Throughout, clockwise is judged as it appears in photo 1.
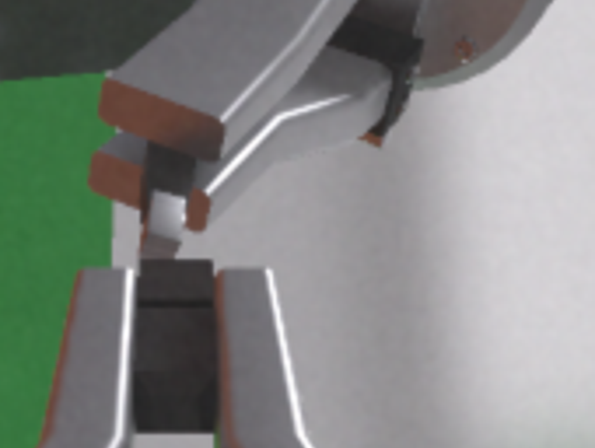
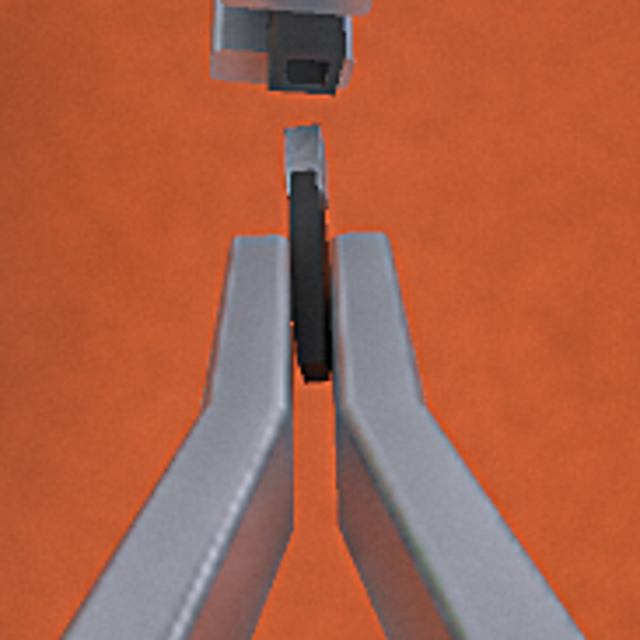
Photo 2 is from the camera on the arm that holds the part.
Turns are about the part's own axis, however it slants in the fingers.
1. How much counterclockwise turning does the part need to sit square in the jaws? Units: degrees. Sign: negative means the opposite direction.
+9
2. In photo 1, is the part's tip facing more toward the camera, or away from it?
toward
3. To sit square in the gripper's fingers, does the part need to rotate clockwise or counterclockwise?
counterclockwise
